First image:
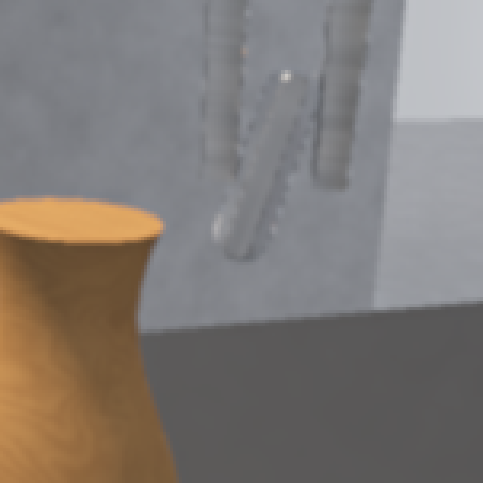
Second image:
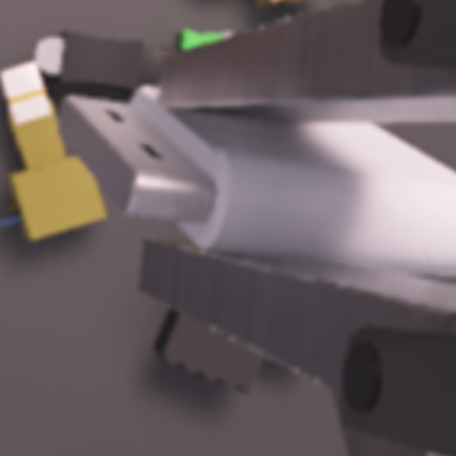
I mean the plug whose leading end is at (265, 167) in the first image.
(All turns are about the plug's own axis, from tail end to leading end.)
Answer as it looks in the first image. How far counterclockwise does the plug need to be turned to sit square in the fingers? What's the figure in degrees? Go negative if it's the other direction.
15
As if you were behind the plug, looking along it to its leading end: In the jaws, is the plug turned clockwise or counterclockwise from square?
Counterclockwise
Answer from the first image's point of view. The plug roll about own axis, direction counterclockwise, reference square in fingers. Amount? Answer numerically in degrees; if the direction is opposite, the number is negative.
-15
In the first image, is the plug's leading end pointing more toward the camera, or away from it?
Toward
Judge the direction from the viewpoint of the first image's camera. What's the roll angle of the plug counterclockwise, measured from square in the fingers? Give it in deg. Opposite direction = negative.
-15
